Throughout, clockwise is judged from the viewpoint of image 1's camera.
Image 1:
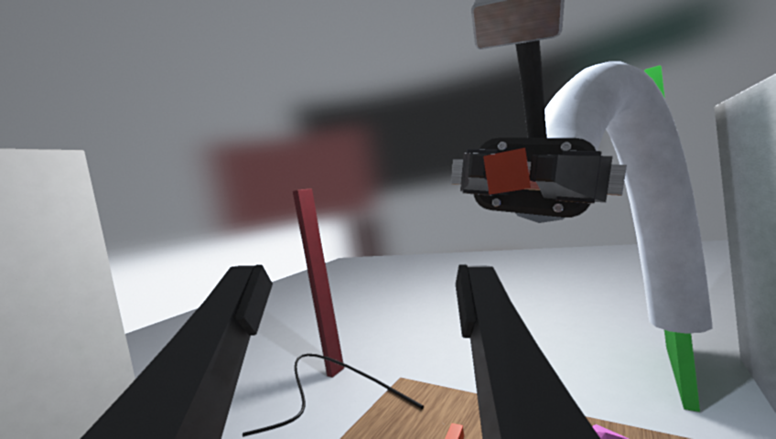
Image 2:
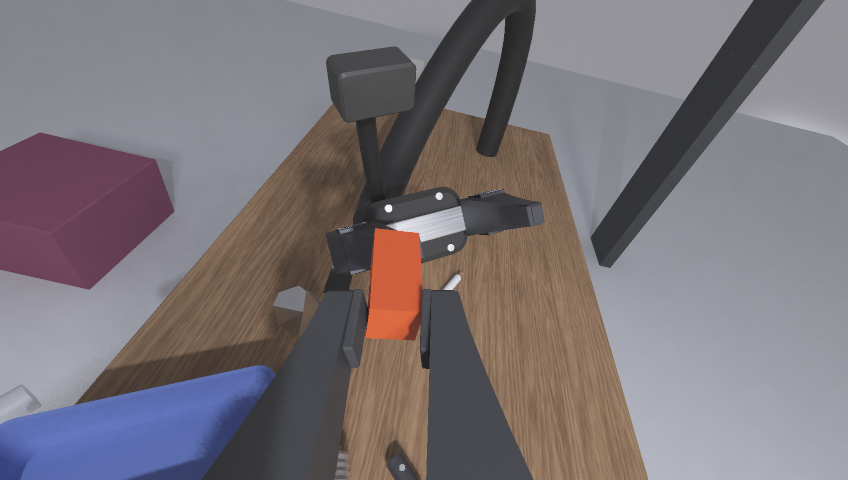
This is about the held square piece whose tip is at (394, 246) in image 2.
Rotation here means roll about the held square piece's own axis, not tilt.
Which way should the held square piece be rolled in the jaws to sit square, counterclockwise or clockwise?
clockwise

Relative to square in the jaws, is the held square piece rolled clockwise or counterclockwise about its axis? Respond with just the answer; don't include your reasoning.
counterclockwise

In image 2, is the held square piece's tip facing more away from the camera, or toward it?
away
